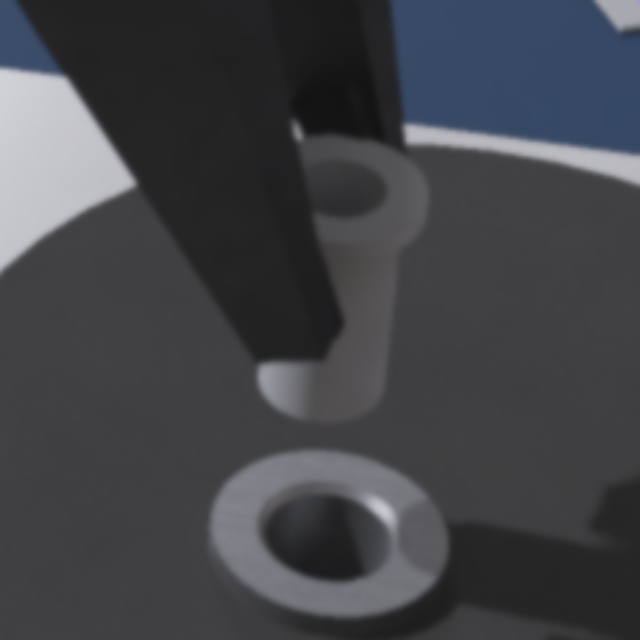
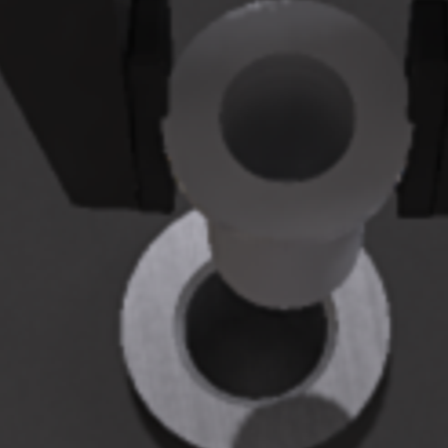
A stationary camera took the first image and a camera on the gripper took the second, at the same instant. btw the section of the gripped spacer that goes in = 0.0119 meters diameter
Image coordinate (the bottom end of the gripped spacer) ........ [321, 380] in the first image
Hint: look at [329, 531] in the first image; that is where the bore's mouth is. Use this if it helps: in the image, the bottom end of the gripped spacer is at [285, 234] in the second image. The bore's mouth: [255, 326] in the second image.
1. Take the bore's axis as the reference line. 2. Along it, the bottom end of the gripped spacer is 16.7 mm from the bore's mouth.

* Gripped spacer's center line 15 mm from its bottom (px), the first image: [332, 259]
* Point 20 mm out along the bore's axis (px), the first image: [352, 377]
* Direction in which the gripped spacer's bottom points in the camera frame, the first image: [0.00, 0.79, 0.61]
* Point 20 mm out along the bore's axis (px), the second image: [257, 264]
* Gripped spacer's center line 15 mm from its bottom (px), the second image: [286, 164]
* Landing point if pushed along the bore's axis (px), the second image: [280, 289]
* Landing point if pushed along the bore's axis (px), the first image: [303, 507]

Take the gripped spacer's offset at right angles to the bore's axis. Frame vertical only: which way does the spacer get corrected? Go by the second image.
Toward the bottom

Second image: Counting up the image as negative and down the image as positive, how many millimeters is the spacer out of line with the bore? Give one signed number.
-3.3 mm

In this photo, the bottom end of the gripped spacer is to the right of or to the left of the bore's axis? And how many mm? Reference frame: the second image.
2.2 mm right

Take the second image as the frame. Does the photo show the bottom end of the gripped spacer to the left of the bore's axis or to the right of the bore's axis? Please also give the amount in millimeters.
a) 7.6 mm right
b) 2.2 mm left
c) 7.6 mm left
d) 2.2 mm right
d

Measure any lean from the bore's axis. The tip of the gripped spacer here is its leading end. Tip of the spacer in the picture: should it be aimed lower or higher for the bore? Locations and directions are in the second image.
higher

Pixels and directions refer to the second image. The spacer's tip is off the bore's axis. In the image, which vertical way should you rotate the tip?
Up

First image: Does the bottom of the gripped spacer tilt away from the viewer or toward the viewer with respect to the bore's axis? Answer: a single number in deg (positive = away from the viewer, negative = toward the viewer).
+1
